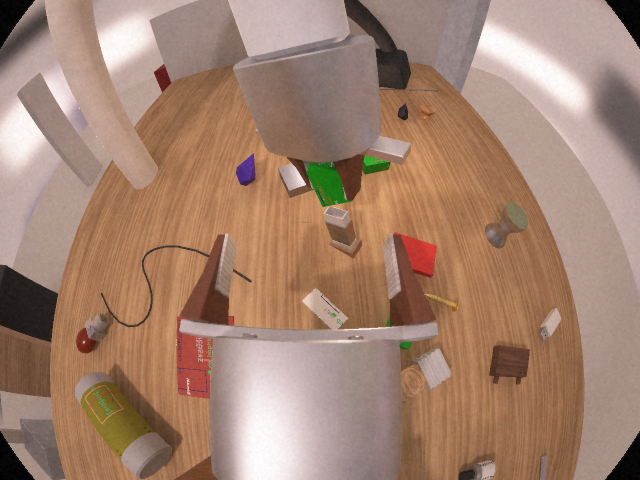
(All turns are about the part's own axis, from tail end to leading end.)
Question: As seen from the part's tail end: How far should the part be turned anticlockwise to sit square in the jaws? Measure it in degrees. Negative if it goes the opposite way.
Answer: -29

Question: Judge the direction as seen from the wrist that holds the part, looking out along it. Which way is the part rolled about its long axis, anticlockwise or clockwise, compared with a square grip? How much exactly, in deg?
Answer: anticlockwise, 29°
